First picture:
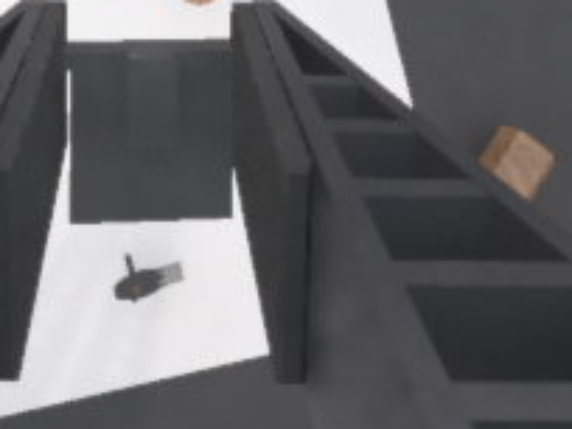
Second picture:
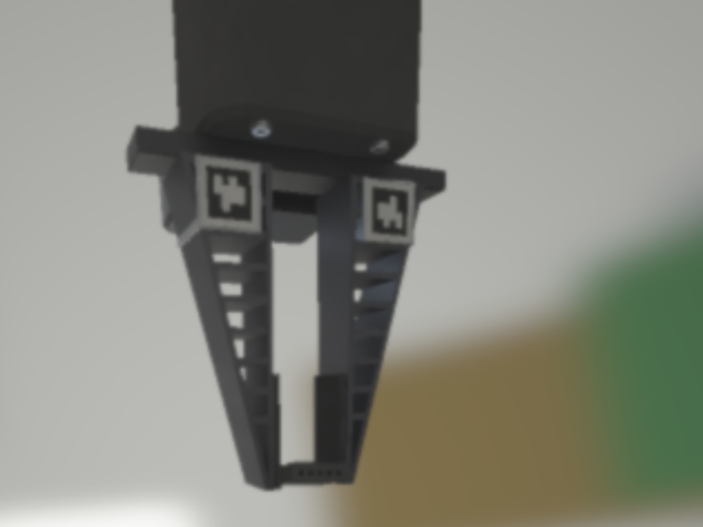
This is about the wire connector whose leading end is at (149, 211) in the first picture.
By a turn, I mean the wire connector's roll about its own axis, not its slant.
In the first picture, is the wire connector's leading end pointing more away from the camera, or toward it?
Away

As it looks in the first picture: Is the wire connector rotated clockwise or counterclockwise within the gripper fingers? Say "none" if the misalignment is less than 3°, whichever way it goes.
Counterclockwise

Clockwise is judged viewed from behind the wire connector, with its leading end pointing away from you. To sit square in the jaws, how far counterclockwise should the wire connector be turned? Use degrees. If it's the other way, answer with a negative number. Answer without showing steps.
-4
